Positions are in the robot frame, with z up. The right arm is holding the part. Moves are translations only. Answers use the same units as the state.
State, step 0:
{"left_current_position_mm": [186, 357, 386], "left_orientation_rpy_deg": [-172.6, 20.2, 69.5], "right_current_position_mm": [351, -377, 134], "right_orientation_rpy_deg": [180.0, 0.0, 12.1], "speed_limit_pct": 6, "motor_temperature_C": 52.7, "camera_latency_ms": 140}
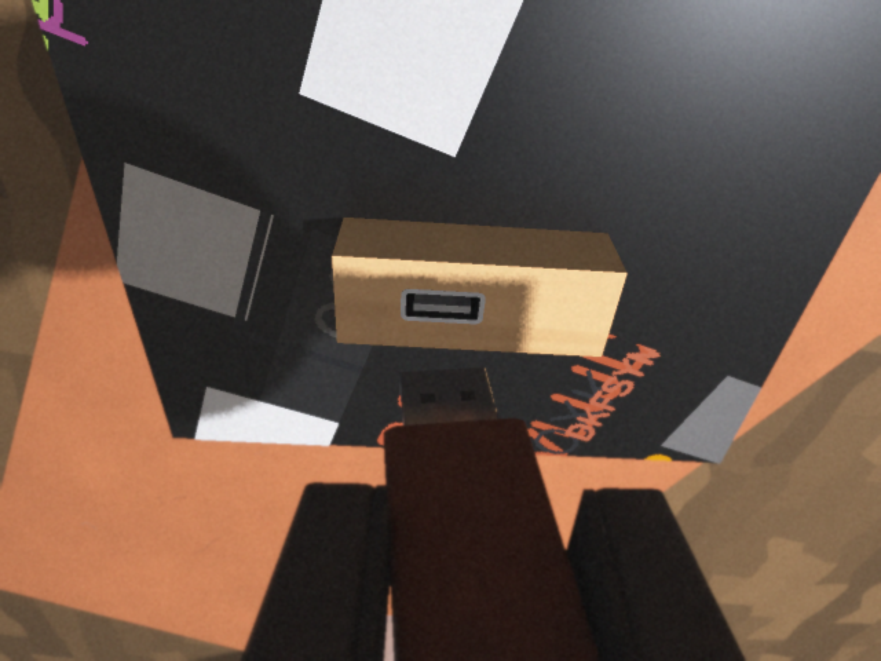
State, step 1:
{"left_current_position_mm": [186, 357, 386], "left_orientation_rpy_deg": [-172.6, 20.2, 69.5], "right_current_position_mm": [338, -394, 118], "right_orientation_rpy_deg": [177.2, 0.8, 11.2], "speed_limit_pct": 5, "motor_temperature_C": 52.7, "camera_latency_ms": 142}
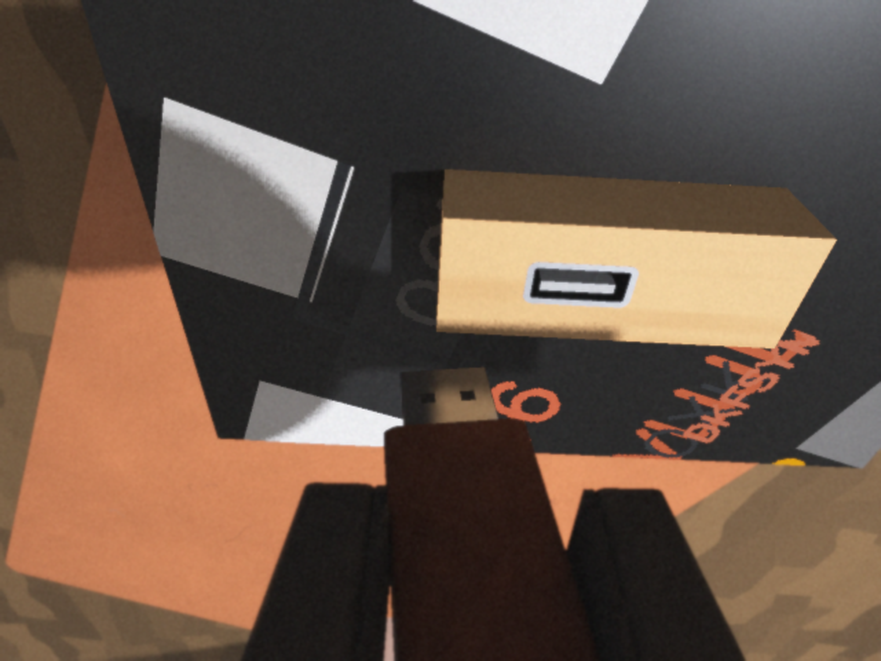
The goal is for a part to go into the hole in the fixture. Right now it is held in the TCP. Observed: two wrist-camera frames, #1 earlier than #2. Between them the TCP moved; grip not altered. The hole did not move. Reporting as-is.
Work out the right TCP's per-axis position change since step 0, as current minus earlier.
[-13, -17, -16]
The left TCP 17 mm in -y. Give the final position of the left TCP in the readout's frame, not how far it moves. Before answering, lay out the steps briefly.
Now at [186, 357, 386]
Move by [0, -17, 0]
x: 186 + 0 = 186
y: 357 - 17 = 340
z: 386 + 0 = 386
=> [186, 340, 386]
